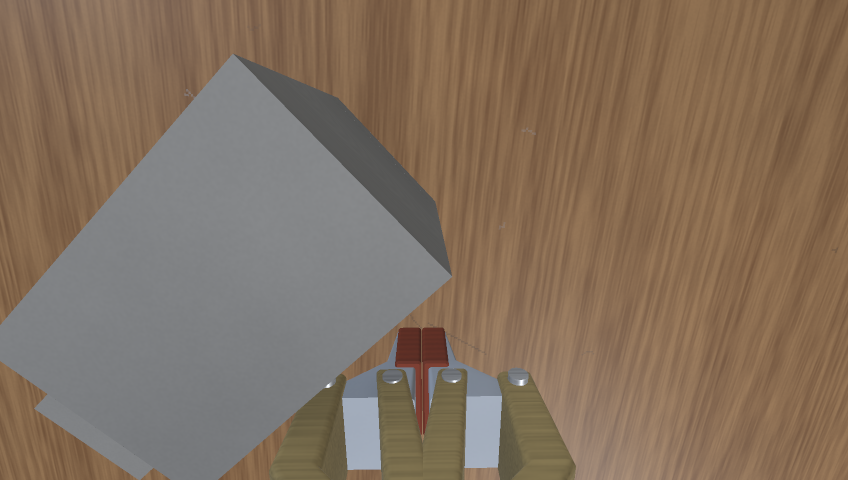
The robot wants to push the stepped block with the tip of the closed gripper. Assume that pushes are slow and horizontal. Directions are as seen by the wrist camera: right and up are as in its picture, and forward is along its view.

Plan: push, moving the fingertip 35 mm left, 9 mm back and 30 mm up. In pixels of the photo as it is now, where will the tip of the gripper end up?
(293, 261)

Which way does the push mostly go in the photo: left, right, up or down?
left

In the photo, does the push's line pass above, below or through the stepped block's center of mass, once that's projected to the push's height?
Above it

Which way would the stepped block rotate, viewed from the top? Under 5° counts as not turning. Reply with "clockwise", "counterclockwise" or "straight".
counterclockwise

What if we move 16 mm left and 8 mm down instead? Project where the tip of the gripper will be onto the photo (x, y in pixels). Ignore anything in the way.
(367, 388)
